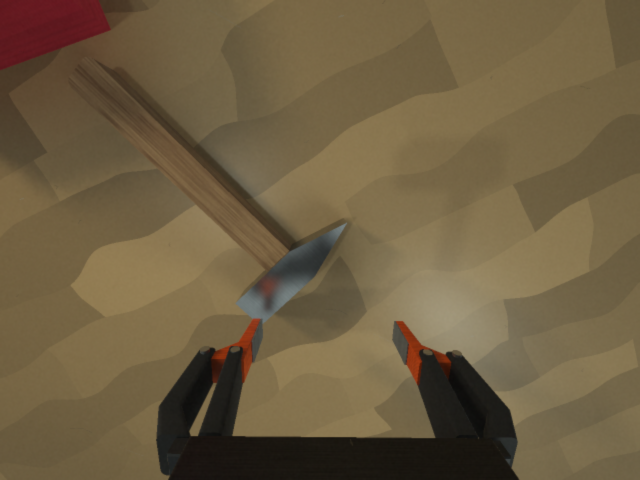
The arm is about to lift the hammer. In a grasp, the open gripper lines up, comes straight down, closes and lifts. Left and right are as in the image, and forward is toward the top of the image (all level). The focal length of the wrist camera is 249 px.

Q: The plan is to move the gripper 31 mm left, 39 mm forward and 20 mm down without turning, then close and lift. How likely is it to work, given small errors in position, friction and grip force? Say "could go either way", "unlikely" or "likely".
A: likely

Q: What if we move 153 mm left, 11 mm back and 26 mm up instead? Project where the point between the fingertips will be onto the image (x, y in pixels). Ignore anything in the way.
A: (53, 375)

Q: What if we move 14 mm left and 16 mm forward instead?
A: (306, 306)

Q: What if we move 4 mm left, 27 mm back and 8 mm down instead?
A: (322, 357)

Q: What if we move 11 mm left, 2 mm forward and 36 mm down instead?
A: (311, 301)

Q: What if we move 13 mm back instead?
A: (328, 347)
